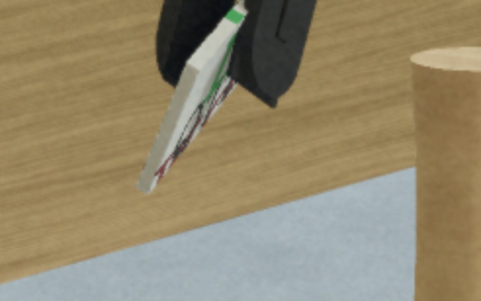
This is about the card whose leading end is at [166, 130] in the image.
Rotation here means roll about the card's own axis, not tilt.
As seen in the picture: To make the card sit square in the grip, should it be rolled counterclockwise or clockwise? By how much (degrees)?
32 deg counterclockwise
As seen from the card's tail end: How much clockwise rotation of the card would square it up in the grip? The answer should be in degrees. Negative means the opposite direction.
32
